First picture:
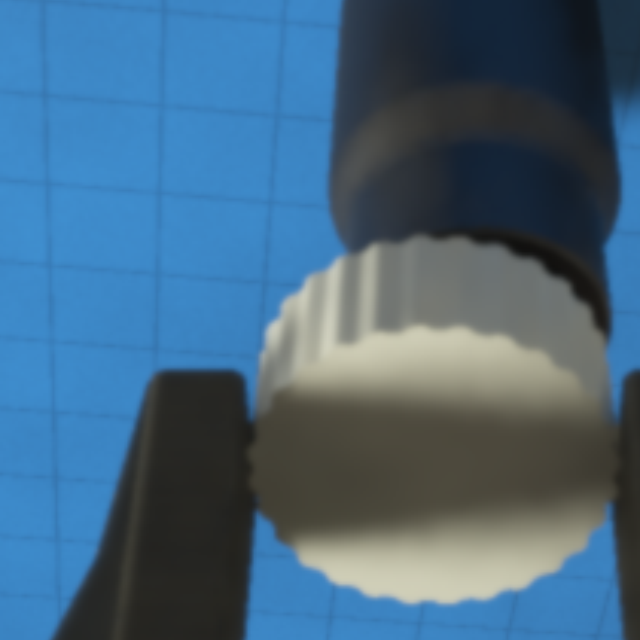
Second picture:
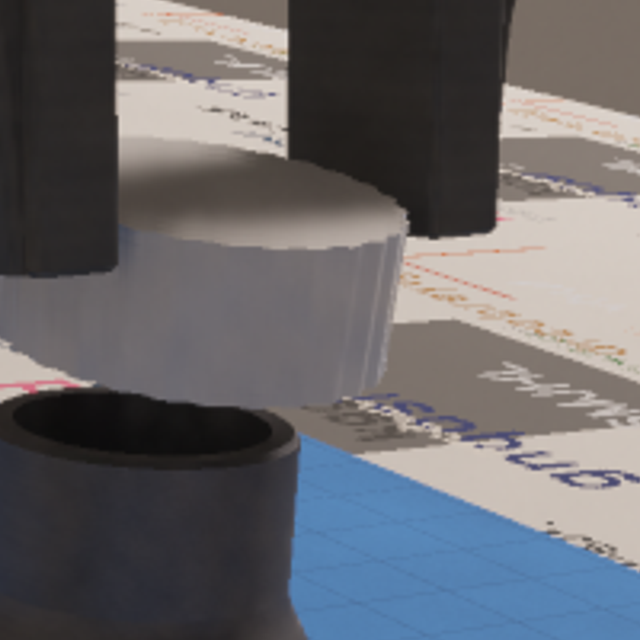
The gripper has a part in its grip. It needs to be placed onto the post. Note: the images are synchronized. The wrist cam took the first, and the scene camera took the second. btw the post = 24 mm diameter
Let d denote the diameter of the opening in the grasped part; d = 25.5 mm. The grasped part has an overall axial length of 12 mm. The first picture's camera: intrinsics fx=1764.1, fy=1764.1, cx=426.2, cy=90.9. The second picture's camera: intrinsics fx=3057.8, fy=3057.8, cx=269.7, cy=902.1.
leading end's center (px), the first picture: [434, 377]
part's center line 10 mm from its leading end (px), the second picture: [204, 211]
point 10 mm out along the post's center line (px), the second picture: [150, 290]
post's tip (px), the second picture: [142, 422]
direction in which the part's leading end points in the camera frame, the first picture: [0.01, -0.52, 0.86]
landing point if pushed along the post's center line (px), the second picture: [182, 417]
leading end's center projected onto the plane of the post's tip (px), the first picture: [434, 330]
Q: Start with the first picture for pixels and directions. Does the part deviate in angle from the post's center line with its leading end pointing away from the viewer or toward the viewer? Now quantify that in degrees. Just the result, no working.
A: away, 6 deg
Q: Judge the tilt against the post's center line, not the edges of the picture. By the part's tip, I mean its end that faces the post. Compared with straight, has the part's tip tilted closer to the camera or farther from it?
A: Farther from the camera.
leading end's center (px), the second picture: [187, 342]
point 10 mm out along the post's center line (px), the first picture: [480, 415]
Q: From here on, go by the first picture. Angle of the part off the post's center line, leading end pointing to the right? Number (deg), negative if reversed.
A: 0
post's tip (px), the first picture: [478, 330]
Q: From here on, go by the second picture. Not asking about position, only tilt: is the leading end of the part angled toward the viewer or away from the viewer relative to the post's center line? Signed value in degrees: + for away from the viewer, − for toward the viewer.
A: 4
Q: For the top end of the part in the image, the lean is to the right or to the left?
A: right
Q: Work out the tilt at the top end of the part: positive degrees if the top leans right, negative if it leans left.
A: +4°
